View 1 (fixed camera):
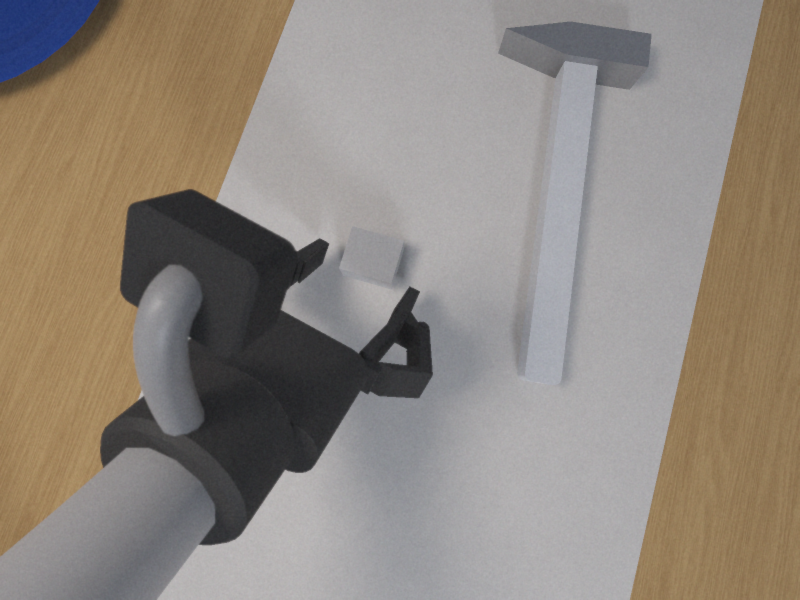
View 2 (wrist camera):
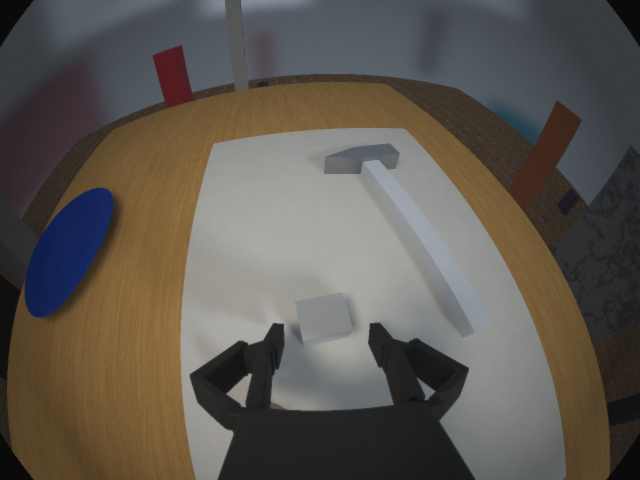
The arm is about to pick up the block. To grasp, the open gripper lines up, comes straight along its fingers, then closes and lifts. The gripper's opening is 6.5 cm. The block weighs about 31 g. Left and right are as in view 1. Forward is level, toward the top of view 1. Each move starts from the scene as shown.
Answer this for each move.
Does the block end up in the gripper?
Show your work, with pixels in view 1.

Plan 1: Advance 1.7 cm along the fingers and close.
Open fingertips: [336, 245] and [411, 285]
Their height above the table: 1.0 cm
Way in: clear.
The fingers overlap it by 2.3 cm from their tips.
Width at the pads: 4.2 cm
Once gripped, the pads press on it about 5° from head-on.
Weight: about 31 g
Center of mass: [372, 258]
The pads can hold that.
Answer: Yes

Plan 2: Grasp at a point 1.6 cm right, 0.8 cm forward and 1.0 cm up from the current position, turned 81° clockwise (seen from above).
Open fingertips: [371, 303] and [402, 218]
Their height above the table: 3.3 cm
Way in: clear.
Between the pads: nothing. They close 0.1 cm short of it.
Answer: No

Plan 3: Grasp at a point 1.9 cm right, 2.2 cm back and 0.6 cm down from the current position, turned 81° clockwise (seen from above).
Open fingertips: [377, 348] and [406, 264]
Their height above the table: 1.7 cm
Way in: a finger hits the block at [382, 250].
Answer: No

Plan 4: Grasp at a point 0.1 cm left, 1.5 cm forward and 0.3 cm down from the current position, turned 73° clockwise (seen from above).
Open fingertips: [355, 298] and [374, 213]
Their height above the table: 2.0 cm
Way in: clear.
The fingers overlap it by 1.5 cm from their tips.
Width at the pads: 3.3 cm
Once gripped, the pads press on it head-on.
Weight: about 31 g
Center of mass: [372, 258]
The pads can hold that.
Answer: Yes

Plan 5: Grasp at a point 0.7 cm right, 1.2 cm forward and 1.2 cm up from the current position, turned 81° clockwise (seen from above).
Open fingertips: [359, 297] and [390, 212]
Their height above the table: 3.5 cm
Way in: clear.
Between the pads: nothing. They close 0.3 cm short of it.
Answer: No
